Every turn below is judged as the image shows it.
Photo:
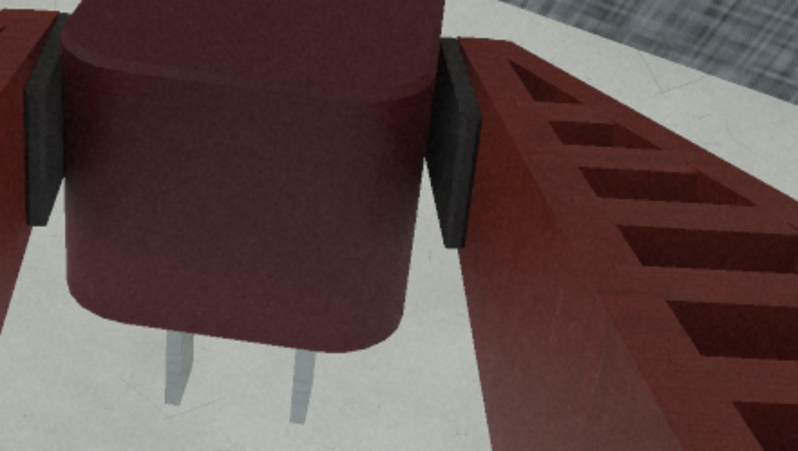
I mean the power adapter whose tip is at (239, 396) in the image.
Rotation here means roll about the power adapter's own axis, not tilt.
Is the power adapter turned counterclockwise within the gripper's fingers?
No
